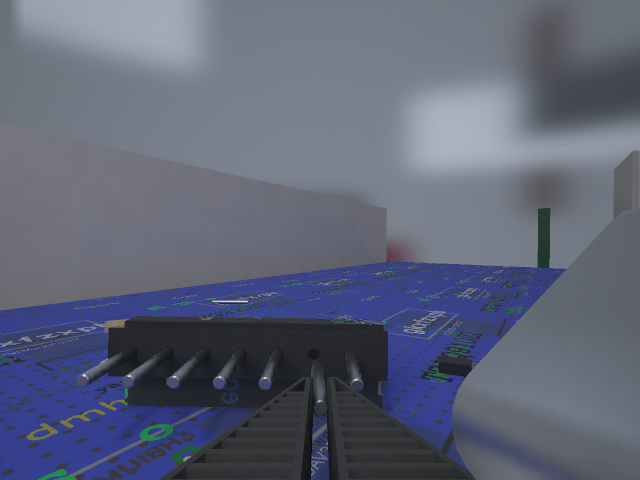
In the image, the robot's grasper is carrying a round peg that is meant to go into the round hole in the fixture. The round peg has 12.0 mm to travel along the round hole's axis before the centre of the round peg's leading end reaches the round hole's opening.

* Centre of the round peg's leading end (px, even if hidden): (317, 367)
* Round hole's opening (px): (313, 355)
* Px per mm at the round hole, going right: 2.0
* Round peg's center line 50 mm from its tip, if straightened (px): (314, 421)
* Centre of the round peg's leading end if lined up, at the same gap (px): (312, 363)

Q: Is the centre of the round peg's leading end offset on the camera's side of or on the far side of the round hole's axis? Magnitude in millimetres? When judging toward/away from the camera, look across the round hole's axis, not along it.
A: Far side, 1.9 mm

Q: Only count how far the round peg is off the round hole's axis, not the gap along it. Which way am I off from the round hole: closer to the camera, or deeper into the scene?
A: Deeper into the scene.

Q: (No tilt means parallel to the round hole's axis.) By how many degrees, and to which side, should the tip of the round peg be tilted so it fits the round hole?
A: 2° to the right

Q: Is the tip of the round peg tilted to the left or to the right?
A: The tip is tilted to the left.

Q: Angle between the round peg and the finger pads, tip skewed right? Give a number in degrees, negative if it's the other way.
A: -2

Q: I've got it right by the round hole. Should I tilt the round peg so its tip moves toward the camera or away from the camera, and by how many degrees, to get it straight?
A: Tip toward the camera, 6°
